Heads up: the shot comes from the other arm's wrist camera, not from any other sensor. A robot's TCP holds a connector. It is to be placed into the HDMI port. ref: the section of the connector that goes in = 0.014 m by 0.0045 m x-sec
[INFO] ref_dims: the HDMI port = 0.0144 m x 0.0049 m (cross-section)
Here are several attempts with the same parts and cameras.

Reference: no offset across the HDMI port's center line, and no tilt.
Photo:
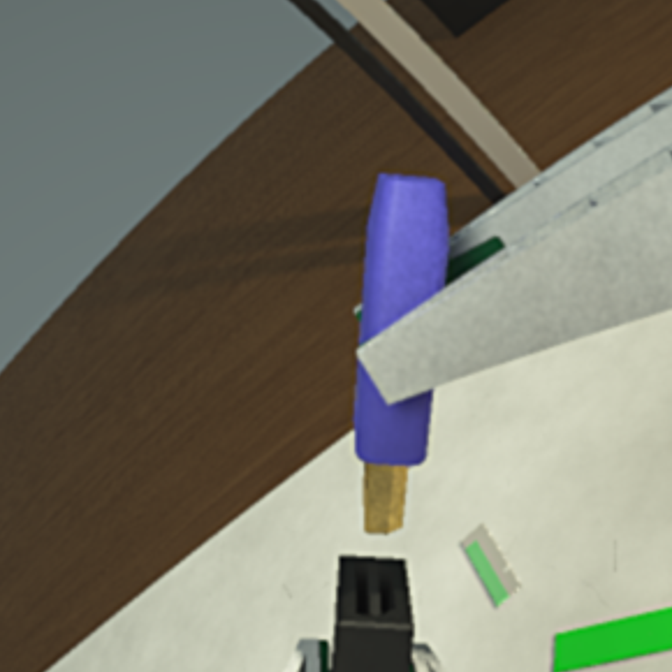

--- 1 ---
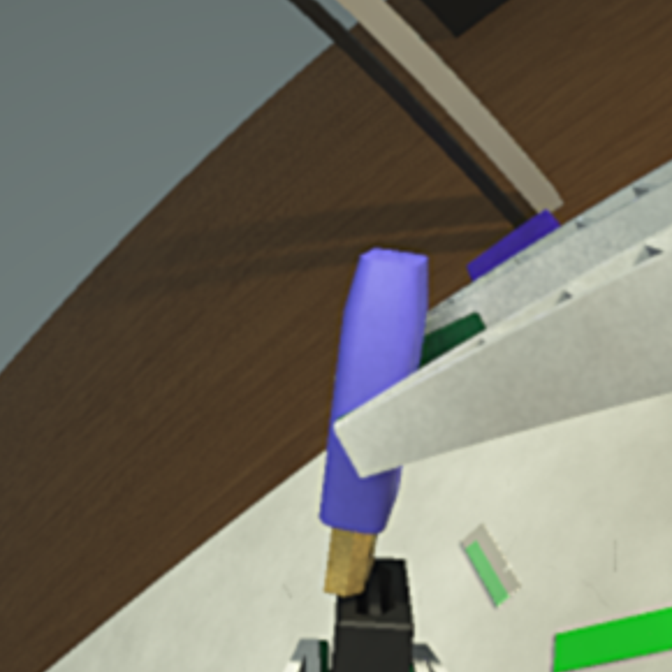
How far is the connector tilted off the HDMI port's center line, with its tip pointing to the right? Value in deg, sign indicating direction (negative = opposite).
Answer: -3.2
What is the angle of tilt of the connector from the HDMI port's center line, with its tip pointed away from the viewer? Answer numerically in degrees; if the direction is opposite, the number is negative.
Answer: -2.0
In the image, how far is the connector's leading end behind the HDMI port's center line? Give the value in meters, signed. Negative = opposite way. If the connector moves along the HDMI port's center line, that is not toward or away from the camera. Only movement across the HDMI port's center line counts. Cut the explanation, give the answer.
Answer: 0.0006
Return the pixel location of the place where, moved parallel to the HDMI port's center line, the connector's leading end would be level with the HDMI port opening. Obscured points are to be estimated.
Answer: x=349, y=583
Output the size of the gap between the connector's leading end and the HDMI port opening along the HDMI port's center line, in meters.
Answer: 0.0014
